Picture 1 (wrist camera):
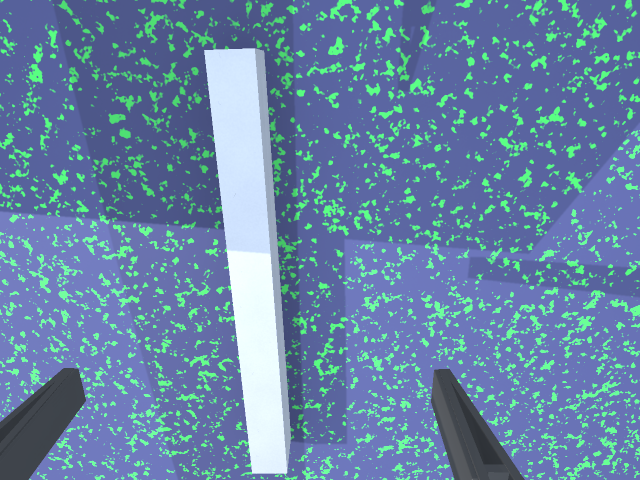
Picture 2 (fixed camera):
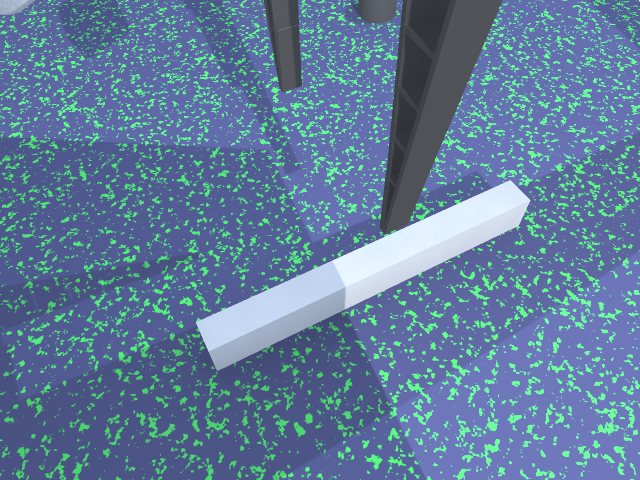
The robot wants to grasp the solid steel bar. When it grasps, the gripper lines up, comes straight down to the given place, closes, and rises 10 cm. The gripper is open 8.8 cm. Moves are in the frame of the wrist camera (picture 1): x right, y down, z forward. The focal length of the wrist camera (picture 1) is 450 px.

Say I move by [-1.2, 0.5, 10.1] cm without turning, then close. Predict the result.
It's held firmly, and lifts cleanly.

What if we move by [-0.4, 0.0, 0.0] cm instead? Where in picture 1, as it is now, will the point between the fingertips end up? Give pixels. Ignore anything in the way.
[239, 385]

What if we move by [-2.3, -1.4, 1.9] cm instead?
[186, 316]

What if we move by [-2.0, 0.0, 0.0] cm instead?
[176, 385]

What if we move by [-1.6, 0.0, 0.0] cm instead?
[191, 385]

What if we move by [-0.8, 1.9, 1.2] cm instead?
[231, 438]

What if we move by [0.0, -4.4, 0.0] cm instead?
[256, 210]

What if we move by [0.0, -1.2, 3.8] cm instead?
[272, 313]

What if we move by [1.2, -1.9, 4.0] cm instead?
[306, 289]
